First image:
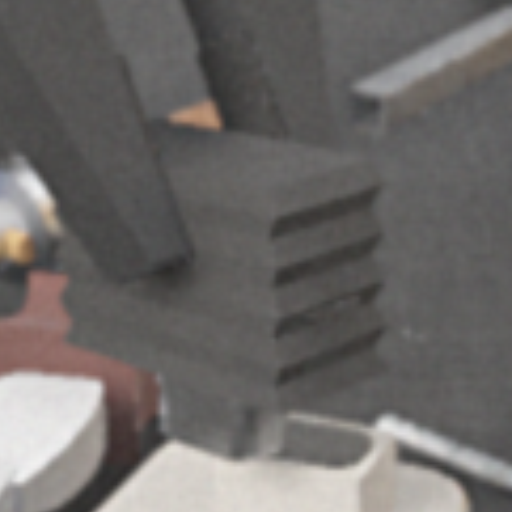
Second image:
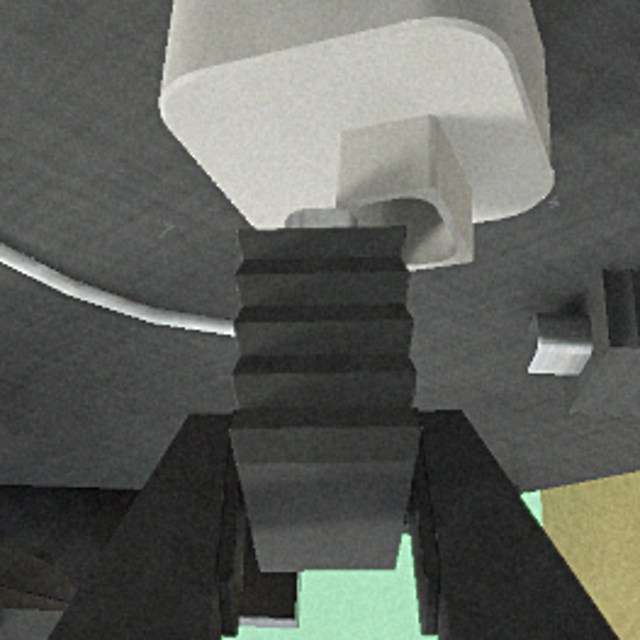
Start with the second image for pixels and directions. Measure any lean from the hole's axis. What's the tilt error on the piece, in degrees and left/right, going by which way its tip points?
3° left

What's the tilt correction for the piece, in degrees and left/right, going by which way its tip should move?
3° right

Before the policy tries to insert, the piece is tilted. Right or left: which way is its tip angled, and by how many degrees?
Left, 3 degrees

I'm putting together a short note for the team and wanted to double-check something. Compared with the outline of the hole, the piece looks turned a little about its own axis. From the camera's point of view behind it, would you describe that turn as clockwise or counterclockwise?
Clockwise

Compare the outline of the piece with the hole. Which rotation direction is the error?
Clockwise

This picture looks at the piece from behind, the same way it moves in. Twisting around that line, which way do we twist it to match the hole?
Counterclockwise.

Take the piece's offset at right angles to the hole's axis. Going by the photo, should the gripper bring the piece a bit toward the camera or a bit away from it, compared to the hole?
A bit away from the camera, 3.4 mm.

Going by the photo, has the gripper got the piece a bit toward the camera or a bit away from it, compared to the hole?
A bit toward the camera, 3.4 mm.

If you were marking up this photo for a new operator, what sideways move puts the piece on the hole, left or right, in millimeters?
Right, 10.7 mm

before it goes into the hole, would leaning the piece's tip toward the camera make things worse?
no

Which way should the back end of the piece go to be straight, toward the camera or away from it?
Away from the camera, by 4°.

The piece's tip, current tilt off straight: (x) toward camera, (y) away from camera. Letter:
y
